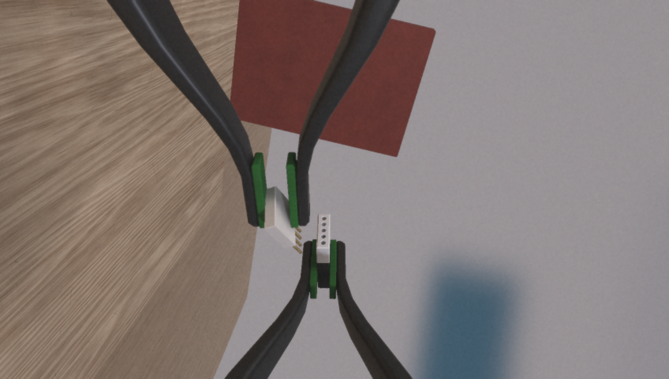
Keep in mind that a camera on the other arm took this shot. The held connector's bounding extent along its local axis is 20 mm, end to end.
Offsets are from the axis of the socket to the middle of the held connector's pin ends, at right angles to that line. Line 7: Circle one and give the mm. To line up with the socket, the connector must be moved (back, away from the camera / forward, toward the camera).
Back, away from the camera, 4.3 mm

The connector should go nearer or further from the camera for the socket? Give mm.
Further, 4.3 mm.

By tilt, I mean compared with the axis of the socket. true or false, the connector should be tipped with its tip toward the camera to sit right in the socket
true

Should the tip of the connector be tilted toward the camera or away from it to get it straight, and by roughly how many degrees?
Toward the camera, 7.9°

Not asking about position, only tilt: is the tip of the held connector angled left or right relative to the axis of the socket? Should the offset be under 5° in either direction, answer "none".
Right

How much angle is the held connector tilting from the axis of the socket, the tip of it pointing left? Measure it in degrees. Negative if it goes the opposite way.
-22.2

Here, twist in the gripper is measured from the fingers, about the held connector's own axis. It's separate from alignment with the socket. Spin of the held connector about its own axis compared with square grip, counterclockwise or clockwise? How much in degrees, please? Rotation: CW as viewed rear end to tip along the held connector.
Counterclockwise, 3.9°

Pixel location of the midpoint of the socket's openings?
(323, 230)

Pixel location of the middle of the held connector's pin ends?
(300, 238)

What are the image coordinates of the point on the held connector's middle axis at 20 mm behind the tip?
(270, 207)

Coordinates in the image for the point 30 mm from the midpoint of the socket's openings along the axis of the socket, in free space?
(322, 163)

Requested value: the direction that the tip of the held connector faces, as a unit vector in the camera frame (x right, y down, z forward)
[0.37, 0.53, 0.77]

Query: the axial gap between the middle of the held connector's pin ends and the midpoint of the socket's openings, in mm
2.0 mm

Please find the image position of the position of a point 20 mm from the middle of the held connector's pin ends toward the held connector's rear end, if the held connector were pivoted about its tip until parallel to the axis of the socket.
(296, 195)

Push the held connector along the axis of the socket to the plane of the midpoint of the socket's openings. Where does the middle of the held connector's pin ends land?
(300, 242)

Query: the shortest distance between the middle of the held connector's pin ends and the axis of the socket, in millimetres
8.7 mm
